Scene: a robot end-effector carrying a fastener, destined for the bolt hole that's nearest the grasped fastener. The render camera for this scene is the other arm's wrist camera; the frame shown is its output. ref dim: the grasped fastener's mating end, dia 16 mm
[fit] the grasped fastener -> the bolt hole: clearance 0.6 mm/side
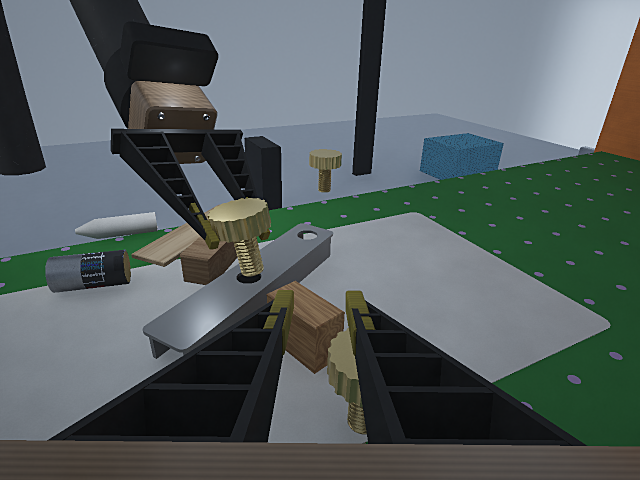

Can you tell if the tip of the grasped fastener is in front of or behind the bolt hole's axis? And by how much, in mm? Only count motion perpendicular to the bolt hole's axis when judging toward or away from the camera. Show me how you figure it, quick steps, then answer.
Tip at (252, 270), bolt hole at (249, 276)
Gap along the axis ≈ 4.0 mm
Pushed straight in, it lands at (253, 275)
Its miss has a component of 0.7 px away from the viewer
Scale that way ≈ 0.77 px/mm
Offset = 0.7 / 0.77 = 0.9 mm
Answer: behind, 0.9 mm

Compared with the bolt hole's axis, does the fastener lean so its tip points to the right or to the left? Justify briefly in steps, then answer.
Tip at (252, 270)
30 mm back along its center line: (243, 231)
If it were straight, that would be at (250, 231)
The difference has a component of 7.4 px to the left
At about 1.55 px/mm, that's 7.4 / 1.55 = 4.8 mm
Its back end leans asin(4.8 / 30) = 9° that way, so its tip points to the right
Answer: right

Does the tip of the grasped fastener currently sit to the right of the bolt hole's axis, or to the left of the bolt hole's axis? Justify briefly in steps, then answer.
Tip at (252, 270), bolt hole at (249, 276)
Gap along the axis ≈ 4.0 mm
Pushed straight in, it lands at (253, 275)
Its miss has a component of 4.2 px to the right
Scale that way ≈ 1.47 px/mm
Offset = 4.2 / 1.47 = 2.9 mm
Answer: right
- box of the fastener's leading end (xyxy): [242, 265, 263, 276]
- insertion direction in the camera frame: [-0.03, 0.88, 0.46]
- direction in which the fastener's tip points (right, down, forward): [0.14, 0.88, 0.45]
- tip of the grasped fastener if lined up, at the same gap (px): (248, 271)
